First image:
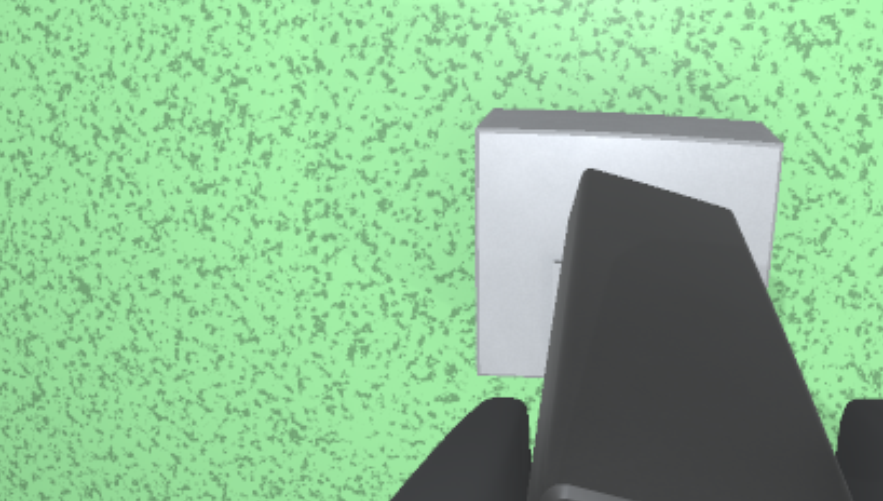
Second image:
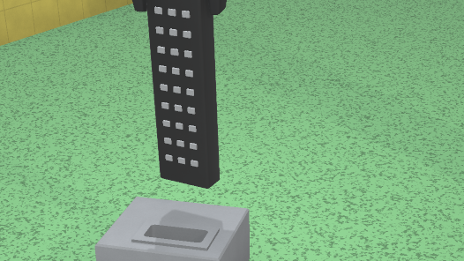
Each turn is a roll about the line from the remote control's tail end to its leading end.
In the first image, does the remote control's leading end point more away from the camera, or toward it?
Away

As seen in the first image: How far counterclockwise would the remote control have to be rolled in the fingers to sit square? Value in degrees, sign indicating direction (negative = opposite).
17

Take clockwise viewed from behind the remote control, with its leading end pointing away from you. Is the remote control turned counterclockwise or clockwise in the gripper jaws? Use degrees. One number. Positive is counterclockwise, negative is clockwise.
-17

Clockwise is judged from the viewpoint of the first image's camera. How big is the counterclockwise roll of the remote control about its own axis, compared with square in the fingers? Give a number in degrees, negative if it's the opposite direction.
-17

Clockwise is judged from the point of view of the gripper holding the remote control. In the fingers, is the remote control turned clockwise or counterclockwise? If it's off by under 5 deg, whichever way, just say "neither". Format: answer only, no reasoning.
Clockwise
